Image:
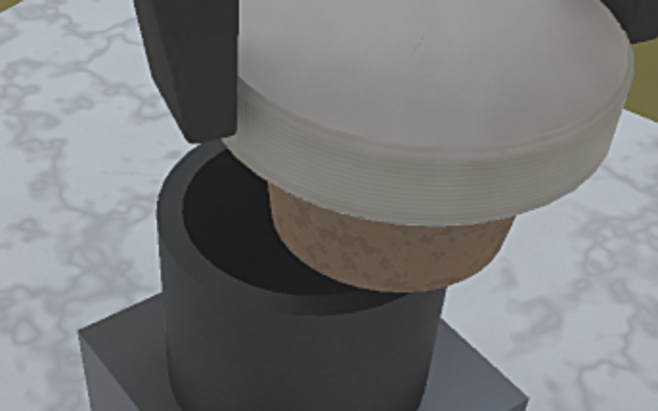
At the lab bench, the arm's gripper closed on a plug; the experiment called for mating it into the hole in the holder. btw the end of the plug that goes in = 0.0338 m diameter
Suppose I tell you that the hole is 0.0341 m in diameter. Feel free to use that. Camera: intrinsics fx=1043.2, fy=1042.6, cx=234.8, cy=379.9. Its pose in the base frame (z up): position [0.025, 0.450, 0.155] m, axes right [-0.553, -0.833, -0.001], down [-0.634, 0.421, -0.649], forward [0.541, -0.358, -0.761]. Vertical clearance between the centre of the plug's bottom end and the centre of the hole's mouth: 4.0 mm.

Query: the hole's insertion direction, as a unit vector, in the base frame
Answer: [0.00, 0.00, -1.00]
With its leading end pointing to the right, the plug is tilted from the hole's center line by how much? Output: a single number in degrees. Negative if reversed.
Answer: -1
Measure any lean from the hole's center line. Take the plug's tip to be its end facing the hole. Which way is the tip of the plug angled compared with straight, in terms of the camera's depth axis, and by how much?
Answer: Toward the camera, 2°
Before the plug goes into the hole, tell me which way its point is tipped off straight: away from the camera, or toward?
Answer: Toward
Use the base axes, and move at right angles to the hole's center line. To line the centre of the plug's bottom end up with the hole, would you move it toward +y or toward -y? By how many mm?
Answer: 5.1 mm +y
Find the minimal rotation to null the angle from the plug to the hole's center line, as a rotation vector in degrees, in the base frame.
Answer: [-2, -1, 0]
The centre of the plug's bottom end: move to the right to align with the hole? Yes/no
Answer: no
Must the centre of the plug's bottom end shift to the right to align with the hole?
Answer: no
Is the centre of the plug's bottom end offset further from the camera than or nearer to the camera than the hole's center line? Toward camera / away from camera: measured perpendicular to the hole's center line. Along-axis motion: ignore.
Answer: nearer
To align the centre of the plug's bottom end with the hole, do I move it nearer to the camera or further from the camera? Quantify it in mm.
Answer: 4.4 mm further
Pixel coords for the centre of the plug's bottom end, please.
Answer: [388, 212]
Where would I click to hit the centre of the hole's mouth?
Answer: [307, 207]
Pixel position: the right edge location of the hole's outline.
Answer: [433, 218]
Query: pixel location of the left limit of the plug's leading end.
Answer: [272, 200]
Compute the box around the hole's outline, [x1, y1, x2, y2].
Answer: [182, 131, 433, 295]
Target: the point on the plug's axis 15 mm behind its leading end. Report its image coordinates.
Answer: [404, 112]
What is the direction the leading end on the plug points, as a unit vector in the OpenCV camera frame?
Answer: [-0.02, 0.67, 0.74]
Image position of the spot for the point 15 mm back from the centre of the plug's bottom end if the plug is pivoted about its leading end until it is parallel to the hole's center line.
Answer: [402, 114]
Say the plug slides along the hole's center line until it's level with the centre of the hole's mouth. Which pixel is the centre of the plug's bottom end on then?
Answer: [384, 236]
